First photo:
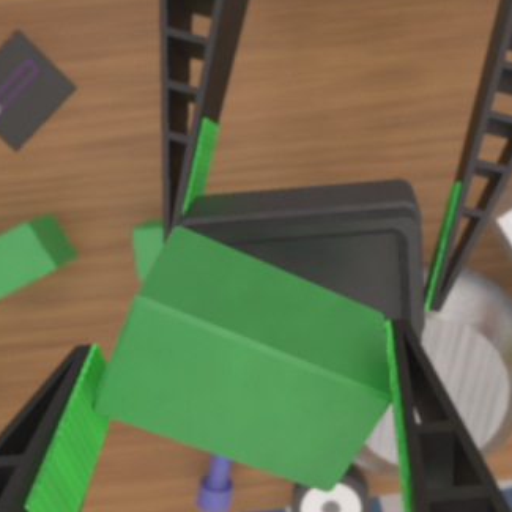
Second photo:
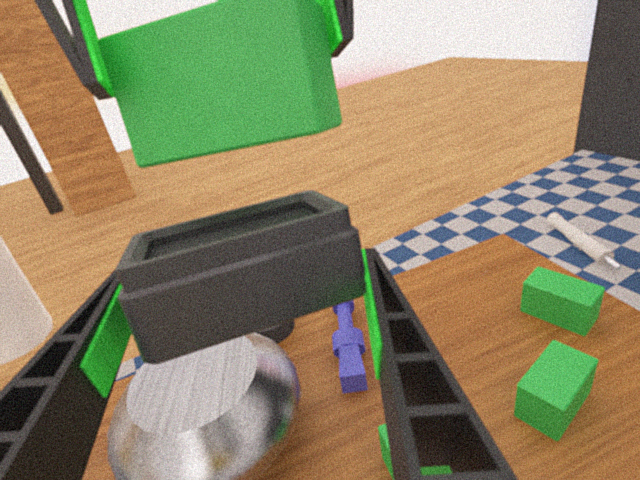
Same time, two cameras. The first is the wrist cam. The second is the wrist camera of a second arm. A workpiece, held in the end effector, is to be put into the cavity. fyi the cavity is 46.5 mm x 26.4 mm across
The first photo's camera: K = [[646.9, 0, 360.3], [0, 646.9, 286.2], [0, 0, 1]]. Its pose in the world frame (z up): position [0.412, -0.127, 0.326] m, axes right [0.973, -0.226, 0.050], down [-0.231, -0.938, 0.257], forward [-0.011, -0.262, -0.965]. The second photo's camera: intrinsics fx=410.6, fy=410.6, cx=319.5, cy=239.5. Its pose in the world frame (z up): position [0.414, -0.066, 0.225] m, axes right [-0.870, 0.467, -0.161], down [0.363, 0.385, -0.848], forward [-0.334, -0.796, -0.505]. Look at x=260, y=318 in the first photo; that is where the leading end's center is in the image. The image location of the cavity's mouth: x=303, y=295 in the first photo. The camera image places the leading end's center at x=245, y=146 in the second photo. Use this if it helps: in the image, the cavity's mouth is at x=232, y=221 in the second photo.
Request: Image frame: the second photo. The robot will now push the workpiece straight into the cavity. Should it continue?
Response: No. Roll the workpiece 32° counterclockwise, as seen from its tail end. Move the workpiece 7.9 mm left and 4.6 mm away from the camera. Then push it straight in.
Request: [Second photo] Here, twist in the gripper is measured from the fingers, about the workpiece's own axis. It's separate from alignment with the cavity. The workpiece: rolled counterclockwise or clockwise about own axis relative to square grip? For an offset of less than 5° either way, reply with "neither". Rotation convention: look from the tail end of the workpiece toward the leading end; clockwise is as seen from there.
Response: Clockwise
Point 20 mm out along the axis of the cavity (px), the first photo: x=298, y=339
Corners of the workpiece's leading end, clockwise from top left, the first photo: x=178, y=227, x=380, y=314, x=330, y=395, x=140, y=321
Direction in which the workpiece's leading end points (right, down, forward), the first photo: [-0.02, -0.48, 0.88]
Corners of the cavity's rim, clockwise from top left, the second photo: x=147, y=233, x=301, y=194, x=328, y=208, x=137, y=260
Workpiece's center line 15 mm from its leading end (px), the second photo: x=229, y=82
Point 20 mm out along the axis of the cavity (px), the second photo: x=212, y=147
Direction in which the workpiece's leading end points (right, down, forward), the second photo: [0.19, 0.94, 0.28]
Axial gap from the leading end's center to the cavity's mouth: 18.8 mm
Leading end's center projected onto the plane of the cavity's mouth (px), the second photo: x=262, y=218
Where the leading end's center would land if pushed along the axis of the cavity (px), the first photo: x=269, y=277
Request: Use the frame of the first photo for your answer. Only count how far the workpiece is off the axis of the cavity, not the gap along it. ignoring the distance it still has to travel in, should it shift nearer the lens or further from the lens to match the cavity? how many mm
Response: further from the lens, 3.1 mm
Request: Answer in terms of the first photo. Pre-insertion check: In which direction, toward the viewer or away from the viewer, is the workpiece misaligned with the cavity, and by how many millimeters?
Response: Toward the viewer, 3.1 mm
